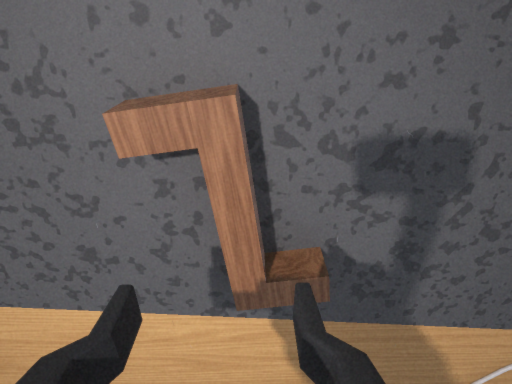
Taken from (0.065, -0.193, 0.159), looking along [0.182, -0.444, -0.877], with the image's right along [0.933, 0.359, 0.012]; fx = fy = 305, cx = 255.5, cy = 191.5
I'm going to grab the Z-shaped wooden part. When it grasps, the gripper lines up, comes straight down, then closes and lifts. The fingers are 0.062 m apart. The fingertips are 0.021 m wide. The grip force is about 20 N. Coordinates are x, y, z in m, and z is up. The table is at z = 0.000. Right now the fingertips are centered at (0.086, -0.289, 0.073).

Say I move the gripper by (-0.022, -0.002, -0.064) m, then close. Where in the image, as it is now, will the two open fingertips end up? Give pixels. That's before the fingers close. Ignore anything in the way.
(135, 207) and (244, 206)

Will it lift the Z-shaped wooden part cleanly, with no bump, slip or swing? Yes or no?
No

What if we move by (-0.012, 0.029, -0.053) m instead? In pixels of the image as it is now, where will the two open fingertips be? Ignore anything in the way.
(160, 174) and (283, 173)

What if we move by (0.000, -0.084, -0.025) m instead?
(125, 363) and (230, 362)

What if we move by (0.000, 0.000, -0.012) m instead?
(147, 281) and (290, 279)

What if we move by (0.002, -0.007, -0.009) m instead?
(146, 298) and (288, 296)

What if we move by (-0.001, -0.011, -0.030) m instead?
(151, 269) and (275, 267)

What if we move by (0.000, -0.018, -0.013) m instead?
(140, 306) and (274, 304)

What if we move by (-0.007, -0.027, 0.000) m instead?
(109, 341) and (252, 339)
